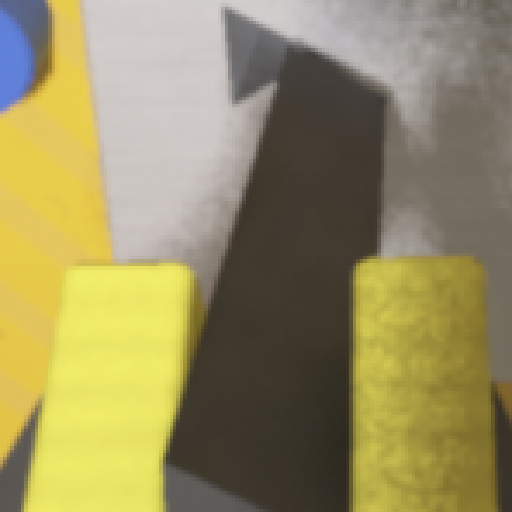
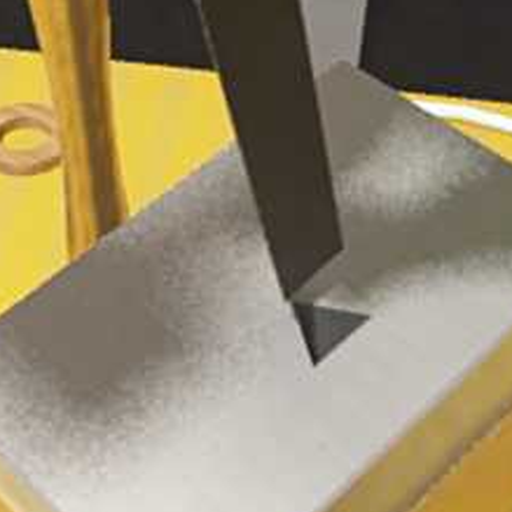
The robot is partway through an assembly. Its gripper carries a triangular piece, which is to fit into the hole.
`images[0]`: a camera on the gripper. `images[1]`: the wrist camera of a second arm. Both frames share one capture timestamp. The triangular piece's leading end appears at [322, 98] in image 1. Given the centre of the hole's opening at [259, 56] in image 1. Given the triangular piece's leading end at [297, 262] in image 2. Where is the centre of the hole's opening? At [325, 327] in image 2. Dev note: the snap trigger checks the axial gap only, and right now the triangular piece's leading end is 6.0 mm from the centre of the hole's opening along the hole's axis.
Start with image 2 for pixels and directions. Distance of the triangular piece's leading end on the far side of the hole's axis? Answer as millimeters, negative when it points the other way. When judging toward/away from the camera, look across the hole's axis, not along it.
7
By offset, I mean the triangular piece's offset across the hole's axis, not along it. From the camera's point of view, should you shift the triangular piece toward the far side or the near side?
The near side
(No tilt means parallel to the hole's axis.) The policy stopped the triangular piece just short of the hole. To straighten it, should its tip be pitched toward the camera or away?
Its tip should be pitched toward the camera.
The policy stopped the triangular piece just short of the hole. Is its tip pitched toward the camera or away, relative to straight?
Its tip is pitched away from the camera.
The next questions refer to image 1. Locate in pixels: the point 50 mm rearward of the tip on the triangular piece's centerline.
[274, 348]
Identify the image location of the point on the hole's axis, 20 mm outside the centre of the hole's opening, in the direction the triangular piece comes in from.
[226, 143]
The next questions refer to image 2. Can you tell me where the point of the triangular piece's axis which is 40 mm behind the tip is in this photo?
[237, 23]
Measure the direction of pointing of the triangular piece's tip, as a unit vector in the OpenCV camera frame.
[0.17, 0.45, 0.88]
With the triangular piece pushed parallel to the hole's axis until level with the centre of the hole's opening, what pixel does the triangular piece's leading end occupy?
[298, 290]
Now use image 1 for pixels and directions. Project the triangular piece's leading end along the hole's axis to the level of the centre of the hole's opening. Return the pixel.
[328, 73]
